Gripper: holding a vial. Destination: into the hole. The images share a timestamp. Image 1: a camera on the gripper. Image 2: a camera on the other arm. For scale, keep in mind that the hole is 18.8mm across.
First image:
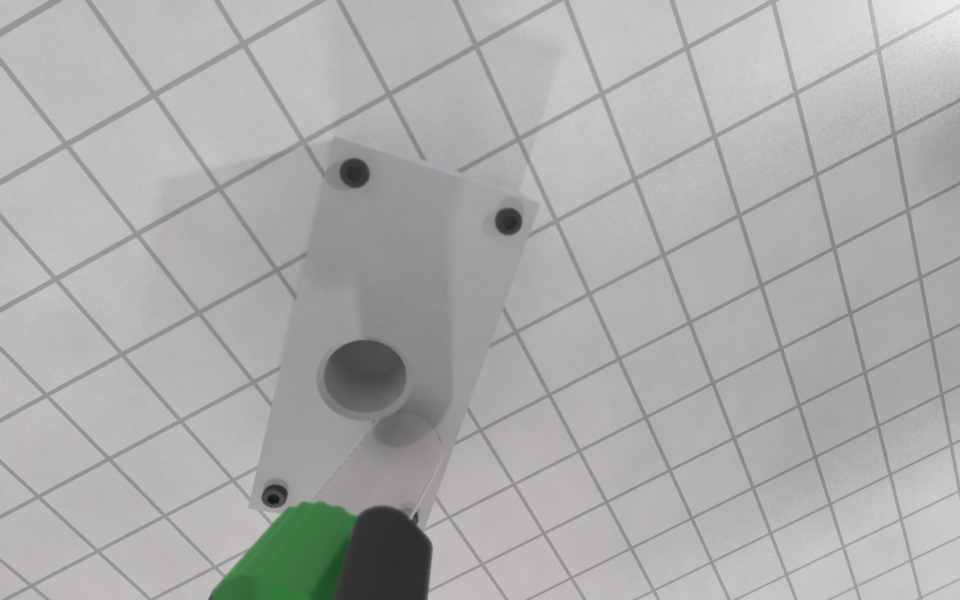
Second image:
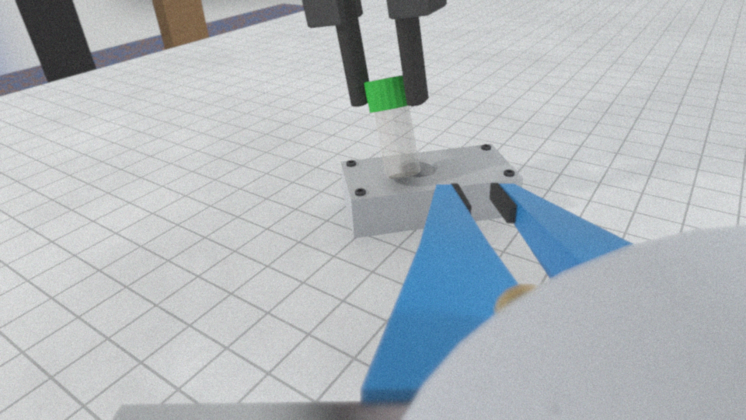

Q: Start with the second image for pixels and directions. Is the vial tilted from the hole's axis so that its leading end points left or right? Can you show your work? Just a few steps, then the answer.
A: Leading end at (403, 175)
30 mm back along its center line: (393, 117)
If it were straight, that would be at (402, 120)
The difference has a component of 10.3 px left
At about 2.01 px/mm, that's 10.3 / 2.01 = 5.1 mm
Its back end leans asin(5.1 / 30) = 10° that way, so its leading end points right
Answer: right
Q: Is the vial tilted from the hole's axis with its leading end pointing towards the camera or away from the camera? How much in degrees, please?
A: towards, 18°
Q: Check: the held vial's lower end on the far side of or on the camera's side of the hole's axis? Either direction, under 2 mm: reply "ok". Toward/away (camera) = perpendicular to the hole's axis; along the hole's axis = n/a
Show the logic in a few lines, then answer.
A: The second image: leading end at (403, 175), hole at (418, 167)
The first image: leading end at (407, 443), hole at (365, 380)
Let g be the gap along the axis, d the offset away from the second image's camera, and s the offset to the right in the second image
s ≈ -7.9 mm
In the second image it looks -3.8 mm out along the axis: 0.89 g + 0.46 d + 0.01 s = -3.8
In the first image it looks 12.6 mm across the axis (right is positive): -0.95 d + 0.3 s = 12.6
Solving: g = 4.0 mm, d = -15.8 mm
Answer: camera's side
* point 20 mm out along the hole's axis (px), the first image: (354, 429)
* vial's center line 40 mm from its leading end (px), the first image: (312, 584)
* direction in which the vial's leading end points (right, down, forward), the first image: [0.24, -0.29, 0.93]
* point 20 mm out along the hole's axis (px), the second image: (418, 134)
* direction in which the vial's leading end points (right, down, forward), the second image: [0.19, 0.96, 0.23]
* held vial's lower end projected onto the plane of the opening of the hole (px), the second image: (403, 181)
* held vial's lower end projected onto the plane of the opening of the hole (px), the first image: (408, 433)
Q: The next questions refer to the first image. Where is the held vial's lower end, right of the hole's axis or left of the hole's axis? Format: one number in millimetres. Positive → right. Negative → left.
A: 11.3
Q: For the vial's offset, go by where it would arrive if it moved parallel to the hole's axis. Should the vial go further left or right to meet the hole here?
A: left
